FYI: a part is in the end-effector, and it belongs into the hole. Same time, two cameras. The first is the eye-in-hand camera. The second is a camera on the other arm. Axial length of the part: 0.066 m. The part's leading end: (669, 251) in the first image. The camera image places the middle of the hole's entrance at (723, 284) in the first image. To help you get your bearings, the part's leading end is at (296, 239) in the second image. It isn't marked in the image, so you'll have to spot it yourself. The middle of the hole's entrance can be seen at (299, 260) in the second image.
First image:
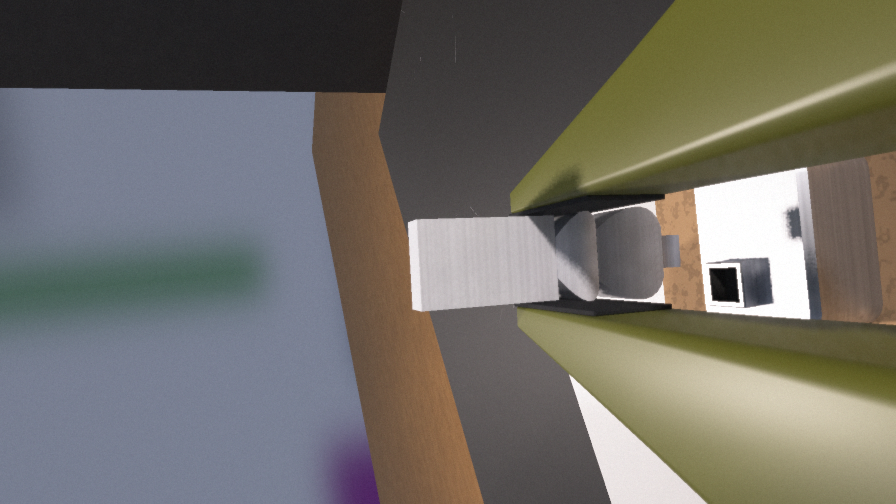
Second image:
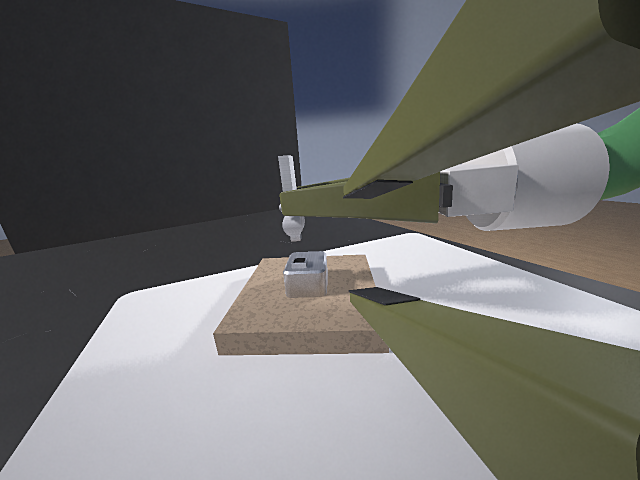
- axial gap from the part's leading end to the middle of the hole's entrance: 14 mm
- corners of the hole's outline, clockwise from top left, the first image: (708, 267), (736, 267), (740, 303), (711, 301)
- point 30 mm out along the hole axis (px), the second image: (295, 224)
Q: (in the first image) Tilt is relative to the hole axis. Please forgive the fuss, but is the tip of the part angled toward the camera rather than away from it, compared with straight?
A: Yes
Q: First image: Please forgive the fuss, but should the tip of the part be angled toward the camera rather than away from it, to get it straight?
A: No
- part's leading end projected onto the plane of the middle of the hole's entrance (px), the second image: (298, 255)
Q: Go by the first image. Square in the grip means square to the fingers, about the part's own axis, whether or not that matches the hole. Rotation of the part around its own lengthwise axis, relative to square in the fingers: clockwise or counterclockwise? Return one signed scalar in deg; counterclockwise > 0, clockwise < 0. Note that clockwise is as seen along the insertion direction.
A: 0
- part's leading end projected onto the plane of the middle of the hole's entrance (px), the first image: (712, 246)
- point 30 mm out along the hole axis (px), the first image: (627, 298)
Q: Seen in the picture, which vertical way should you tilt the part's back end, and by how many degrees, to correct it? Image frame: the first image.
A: Down, 3°
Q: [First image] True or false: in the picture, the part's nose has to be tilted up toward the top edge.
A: True
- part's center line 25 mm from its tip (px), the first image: (582, 256)
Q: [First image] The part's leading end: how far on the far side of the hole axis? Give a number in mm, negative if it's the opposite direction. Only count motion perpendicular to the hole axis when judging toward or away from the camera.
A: +2
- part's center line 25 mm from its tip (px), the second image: (292, 209)
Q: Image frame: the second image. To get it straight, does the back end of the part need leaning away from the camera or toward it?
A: Toward the camera
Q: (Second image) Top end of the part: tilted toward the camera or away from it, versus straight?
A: Away
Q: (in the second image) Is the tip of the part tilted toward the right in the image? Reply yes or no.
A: yes
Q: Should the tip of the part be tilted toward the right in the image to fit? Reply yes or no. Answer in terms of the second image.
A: no
